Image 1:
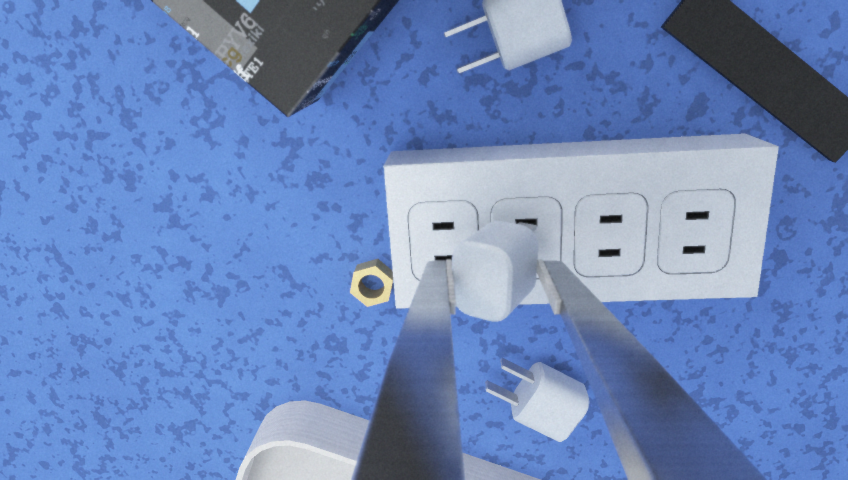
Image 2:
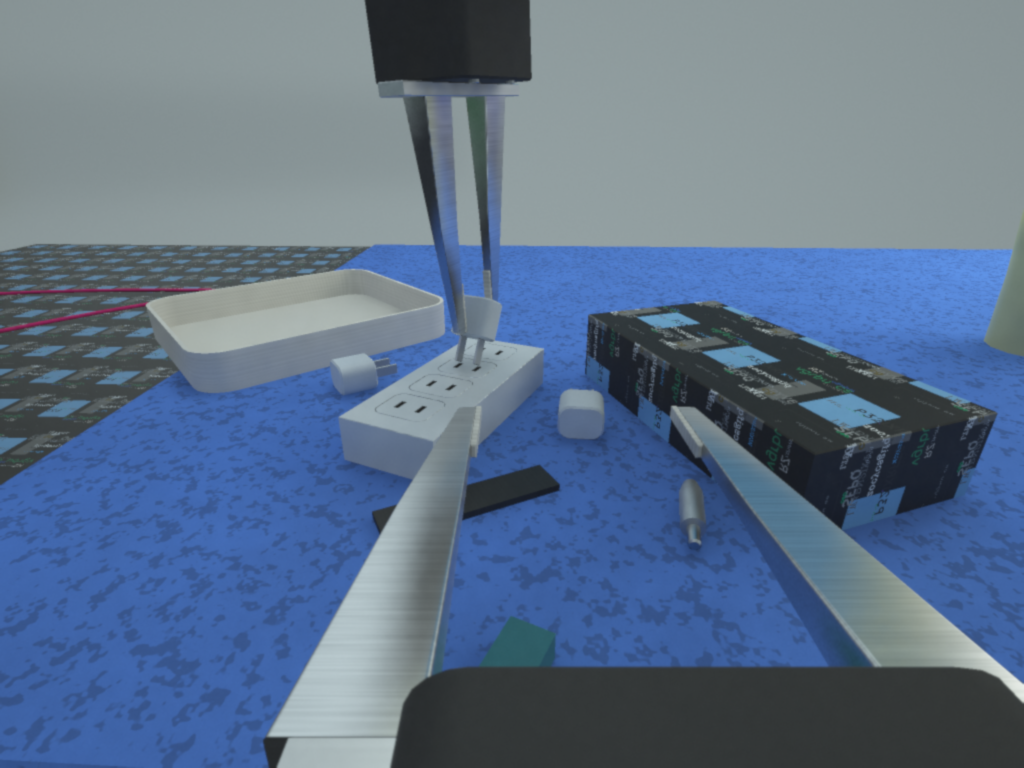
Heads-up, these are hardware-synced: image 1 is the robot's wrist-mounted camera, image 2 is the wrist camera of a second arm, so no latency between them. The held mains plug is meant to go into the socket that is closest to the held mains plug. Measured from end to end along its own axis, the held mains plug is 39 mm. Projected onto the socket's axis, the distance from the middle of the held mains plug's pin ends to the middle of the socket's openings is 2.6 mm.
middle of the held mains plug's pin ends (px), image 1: (527, 242)
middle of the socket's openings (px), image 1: (526, 239)
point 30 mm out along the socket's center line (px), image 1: (537, 273)
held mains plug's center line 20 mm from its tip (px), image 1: (504, 261)
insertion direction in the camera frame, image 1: [0.05, -0.34, 0.94]
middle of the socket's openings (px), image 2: (467, 367)
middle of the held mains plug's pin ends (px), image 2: (467, 363)
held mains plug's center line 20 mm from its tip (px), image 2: (474, 330)
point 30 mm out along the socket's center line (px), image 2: (465, 318)
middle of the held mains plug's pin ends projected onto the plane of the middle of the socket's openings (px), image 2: (467, 367)
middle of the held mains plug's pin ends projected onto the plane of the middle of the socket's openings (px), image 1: (526, 239)

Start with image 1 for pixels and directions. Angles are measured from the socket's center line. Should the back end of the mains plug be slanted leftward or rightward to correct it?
It should be slanted rightward.

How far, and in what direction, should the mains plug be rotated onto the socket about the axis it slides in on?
4 degrees counterclockwise

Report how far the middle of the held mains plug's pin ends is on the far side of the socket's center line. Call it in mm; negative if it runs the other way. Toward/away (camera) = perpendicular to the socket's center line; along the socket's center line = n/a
0.1

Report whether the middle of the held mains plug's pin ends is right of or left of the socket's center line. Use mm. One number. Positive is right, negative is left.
0.0
